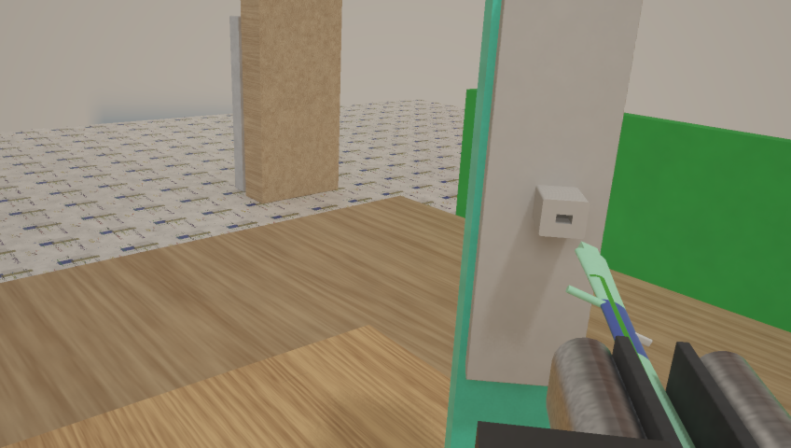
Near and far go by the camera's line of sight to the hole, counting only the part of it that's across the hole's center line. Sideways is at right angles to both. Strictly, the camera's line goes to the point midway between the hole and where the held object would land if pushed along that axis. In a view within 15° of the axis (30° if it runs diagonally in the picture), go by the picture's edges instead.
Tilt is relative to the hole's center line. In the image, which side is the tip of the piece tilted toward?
Right
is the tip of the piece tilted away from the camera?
yes
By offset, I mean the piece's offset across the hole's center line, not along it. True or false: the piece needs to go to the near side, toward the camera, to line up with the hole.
False
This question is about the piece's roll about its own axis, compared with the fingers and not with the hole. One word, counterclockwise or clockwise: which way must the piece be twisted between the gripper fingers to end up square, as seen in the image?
counterclockwise
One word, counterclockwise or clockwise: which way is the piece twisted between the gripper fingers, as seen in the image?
clockwise
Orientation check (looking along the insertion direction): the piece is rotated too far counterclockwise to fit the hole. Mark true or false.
False
